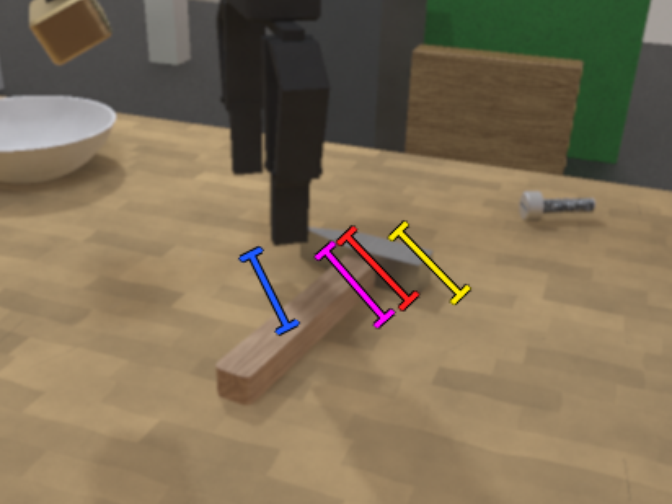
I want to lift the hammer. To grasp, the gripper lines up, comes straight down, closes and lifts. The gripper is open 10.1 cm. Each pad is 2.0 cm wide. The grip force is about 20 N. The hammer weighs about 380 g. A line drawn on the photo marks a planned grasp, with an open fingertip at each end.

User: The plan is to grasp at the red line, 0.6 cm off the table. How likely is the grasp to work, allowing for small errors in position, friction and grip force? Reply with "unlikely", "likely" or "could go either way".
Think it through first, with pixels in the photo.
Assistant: Open fingertips: [346, 235] and [408, 300]
Way in: clear.
The fingers overlap it by 1.8 cm from their tips.
Width at the pads: 4.6 cm
Once gripped, the pads press on it about 30° from head-on.
Weight: about 380 g
Center of mass: [366, 266], 1.0 cm horizontally from the middle of where it's gripped
The pads can hold that.
Answer: likely
